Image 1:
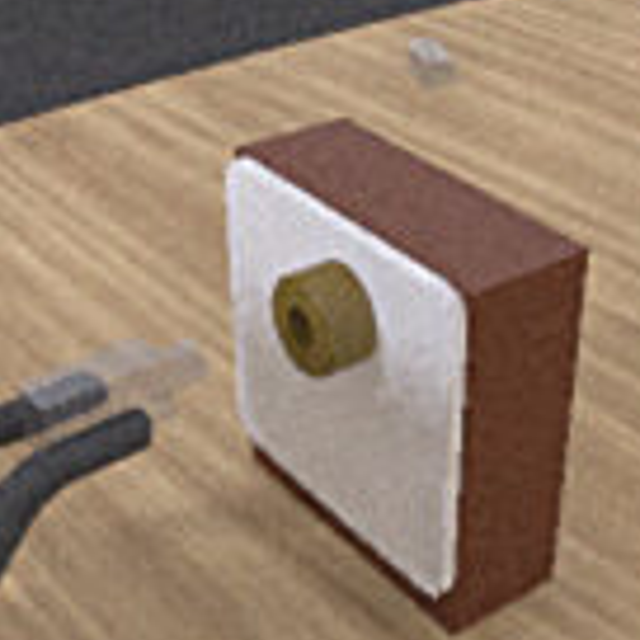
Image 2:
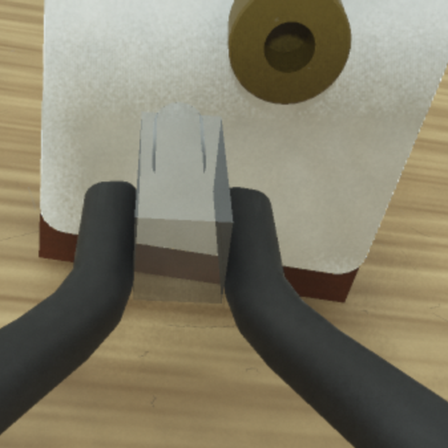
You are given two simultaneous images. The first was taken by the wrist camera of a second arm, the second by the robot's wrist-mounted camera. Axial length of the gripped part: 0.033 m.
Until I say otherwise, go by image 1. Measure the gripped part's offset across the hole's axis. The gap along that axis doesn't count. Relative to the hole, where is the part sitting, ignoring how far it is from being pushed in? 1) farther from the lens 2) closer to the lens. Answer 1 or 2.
1

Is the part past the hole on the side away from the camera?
Yes

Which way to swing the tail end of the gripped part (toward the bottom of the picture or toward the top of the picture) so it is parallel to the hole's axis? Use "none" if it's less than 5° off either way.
none

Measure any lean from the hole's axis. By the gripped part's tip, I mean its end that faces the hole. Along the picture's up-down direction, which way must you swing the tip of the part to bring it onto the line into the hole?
Downward

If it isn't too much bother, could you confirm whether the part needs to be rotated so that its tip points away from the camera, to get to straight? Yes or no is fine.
No

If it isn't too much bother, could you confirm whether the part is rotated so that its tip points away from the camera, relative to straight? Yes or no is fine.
Yes

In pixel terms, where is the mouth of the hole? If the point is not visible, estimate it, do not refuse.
[300, 327]

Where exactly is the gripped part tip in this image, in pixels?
[196, 358]

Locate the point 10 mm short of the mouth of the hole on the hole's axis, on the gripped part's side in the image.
[251, 346]

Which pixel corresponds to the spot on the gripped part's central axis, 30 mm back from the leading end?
[52, 420]

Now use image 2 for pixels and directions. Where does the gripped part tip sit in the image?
[178, 124]

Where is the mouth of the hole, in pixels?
[289, 47]

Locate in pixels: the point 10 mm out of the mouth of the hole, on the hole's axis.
[294, 74]

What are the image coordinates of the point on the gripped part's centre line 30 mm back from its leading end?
[180, 244]

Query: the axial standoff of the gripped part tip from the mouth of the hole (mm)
12.4 mm

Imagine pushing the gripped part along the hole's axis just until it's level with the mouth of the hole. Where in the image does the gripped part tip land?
[182, 89]

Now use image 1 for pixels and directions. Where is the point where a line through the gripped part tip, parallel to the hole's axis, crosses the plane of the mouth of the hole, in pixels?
[254, 336]

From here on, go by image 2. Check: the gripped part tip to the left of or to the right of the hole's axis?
left

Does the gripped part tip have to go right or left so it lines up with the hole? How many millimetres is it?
right, 17.4 mm

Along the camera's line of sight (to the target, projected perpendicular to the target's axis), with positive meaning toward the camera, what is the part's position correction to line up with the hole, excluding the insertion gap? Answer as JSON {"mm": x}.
{"mm": 5.8}

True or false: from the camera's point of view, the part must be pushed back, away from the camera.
False
